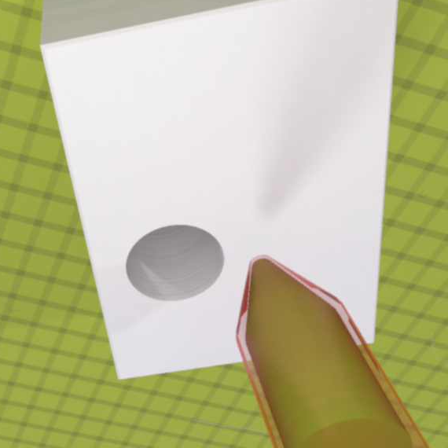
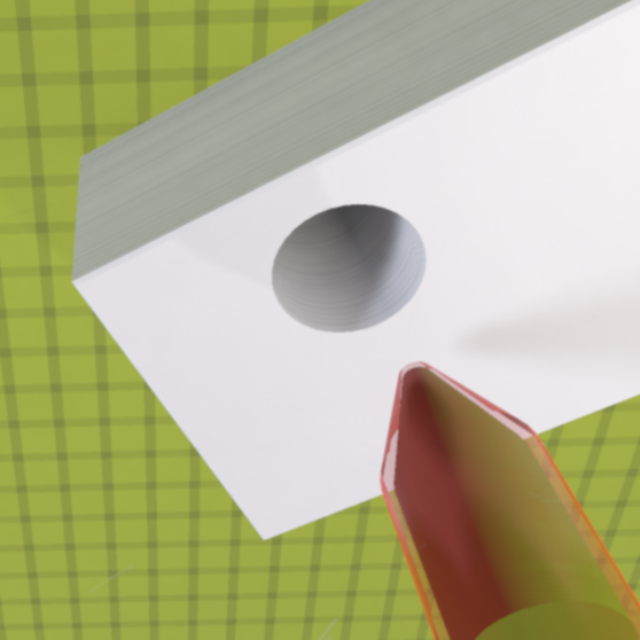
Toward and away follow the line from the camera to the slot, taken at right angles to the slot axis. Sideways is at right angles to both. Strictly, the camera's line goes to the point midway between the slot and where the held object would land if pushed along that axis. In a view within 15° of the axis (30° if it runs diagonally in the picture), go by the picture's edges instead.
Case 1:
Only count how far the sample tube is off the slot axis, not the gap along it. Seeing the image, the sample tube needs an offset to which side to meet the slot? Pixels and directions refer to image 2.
The left
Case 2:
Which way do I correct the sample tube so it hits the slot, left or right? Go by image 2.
left
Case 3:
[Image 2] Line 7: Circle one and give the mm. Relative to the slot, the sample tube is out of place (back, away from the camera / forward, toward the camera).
Back, away from the camera, 20 mm
